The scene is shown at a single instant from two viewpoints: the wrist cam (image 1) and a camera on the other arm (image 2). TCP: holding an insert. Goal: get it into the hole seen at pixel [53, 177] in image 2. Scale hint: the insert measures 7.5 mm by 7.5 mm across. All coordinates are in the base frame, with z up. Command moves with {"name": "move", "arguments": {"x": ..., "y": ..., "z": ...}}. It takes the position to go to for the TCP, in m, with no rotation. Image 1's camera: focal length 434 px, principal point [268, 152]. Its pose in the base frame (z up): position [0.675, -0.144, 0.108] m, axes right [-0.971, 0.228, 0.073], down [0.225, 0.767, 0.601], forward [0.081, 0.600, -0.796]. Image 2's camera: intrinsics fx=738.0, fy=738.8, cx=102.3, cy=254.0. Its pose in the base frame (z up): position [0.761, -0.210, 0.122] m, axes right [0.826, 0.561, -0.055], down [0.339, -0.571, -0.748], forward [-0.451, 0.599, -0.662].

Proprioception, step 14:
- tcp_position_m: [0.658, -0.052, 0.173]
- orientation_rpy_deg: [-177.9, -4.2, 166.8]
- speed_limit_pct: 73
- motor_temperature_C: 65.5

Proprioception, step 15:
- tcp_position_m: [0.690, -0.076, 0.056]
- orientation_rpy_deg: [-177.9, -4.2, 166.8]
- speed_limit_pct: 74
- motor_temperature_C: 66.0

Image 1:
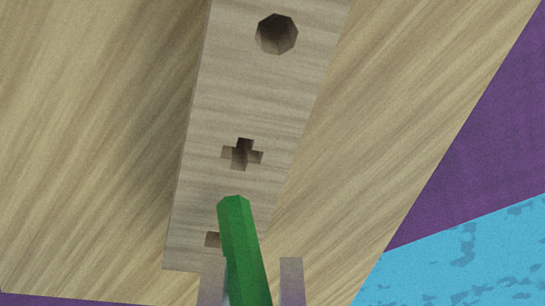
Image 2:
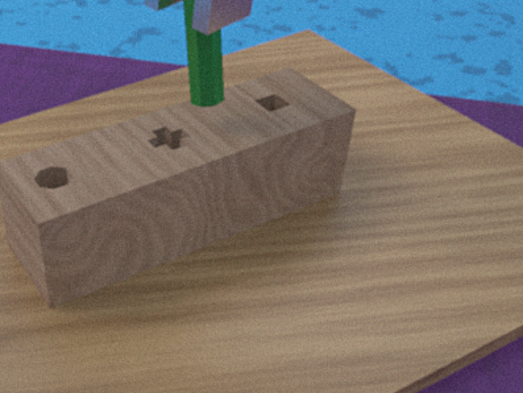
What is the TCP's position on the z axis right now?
0.056 m
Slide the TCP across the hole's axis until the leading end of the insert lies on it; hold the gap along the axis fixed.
{"name": "move", "arguments": {"x": 0.671, "y": -0.111, "z": 0.056}}
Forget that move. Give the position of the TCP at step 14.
[0.658, -0.052, 0.173]
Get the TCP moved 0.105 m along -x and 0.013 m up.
{"name": "move", "arguments": {"x": 0.585, "y": -0.076, "z": 0.069}}
